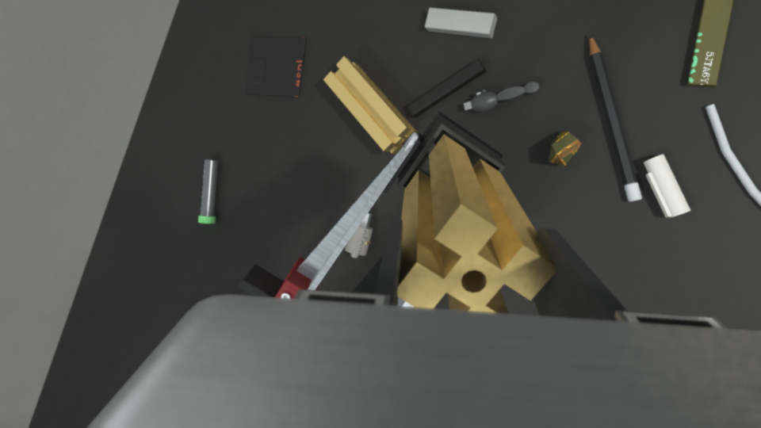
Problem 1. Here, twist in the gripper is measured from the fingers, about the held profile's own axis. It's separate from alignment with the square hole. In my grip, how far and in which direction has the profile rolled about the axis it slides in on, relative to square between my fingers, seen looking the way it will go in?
31.2° clockwise
